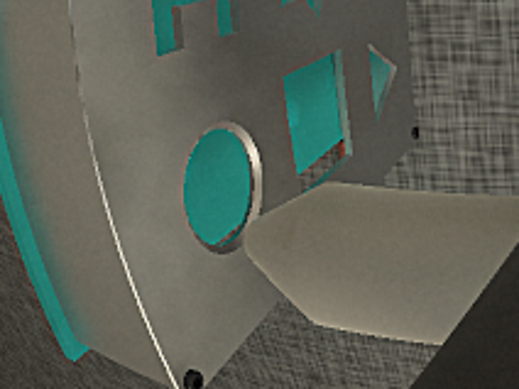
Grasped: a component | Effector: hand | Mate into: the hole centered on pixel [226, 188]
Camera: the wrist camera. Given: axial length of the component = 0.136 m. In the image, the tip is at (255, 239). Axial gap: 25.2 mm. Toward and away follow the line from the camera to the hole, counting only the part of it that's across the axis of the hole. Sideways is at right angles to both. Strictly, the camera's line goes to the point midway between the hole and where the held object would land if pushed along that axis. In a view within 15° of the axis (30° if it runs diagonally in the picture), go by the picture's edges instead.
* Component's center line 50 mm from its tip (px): (482, 271)
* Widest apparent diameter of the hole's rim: 118 px
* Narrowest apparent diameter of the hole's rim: 70 px
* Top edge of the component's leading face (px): (257, 219)
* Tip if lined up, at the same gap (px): (305, 203)
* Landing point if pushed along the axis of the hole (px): (170, 217)

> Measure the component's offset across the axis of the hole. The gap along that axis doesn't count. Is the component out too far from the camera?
No

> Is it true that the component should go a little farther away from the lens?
Yes

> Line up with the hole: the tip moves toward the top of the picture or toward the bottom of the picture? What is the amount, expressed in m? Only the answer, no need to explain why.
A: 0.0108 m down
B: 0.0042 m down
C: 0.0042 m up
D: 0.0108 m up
D

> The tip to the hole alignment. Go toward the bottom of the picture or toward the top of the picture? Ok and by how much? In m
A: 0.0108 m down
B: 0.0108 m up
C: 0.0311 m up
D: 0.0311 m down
B
